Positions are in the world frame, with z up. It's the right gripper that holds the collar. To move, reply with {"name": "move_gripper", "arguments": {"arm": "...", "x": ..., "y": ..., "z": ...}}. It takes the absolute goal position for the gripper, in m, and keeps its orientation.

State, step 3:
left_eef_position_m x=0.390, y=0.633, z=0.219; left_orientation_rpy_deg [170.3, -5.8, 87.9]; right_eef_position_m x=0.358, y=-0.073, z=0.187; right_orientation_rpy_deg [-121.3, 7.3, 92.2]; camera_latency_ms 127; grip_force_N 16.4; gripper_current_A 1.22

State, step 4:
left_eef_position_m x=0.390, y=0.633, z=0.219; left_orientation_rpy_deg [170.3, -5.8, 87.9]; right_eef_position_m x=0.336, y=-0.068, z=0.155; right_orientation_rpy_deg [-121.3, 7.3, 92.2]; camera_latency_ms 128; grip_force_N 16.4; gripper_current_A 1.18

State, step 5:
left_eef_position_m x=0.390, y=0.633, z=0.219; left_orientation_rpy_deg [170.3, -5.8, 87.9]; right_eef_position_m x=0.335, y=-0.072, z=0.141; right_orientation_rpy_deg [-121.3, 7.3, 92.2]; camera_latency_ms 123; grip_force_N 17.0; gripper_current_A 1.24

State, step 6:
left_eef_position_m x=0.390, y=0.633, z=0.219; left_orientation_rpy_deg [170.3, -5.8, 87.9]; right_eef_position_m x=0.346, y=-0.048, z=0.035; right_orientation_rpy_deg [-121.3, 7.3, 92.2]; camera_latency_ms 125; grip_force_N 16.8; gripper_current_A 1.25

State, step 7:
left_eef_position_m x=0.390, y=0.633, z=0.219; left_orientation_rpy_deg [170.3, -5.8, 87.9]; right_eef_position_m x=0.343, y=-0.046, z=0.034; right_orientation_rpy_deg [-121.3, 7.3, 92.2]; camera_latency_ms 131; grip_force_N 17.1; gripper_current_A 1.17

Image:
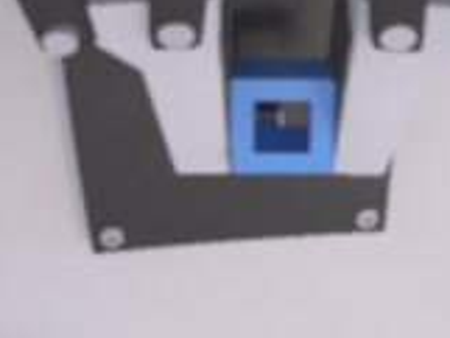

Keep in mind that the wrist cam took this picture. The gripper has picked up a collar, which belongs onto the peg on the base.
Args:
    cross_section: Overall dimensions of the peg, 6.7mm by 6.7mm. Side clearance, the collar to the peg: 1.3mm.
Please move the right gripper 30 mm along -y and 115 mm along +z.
{"name": "move_gripper", "arguments": {"arm": "right", "x": 0.343, "y": -0.076, "z": 0.149}}
